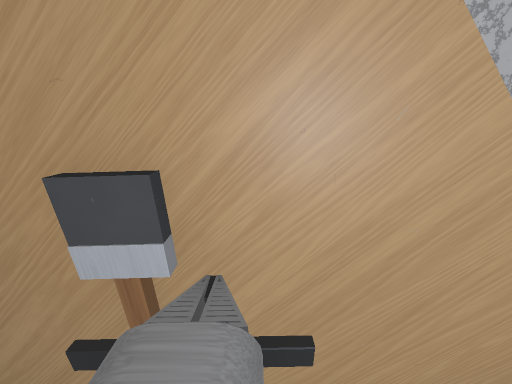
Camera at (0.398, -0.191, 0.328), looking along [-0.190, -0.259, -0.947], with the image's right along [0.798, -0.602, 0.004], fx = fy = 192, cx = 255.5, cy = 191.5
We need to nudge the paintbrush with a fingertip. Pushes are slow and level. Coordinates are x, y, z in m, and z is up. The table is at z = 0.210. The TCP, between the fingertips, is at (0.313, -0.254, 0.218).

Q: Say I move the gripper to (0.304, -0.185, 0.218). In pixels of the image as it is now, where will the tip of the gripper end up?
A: (130, 213)

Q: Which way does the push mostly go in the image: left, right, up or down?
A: left

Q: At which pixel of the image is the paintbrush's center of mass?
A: (130, 269)

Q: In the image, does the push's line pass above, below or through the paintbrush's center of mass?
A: Above it

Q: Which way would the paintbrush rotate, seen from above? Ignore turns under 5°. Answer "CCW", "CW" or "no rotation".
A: CCW

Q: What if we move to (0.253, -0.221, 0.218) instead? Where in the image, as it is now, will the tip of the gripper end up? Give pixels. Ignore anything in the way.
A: (120, 288)

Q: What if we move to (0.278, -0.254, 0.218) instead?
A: (178, 300)

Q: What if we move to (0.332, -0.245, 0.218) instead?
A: (225, 254)

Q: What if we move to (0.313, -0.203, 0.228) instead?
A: (153, 233)

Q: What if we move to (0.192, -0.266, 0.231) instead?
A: (103, 373)

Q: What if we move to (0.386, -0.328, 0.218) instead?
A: (354, 293)

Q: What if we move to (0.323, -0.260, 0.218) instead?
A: (229, 276)
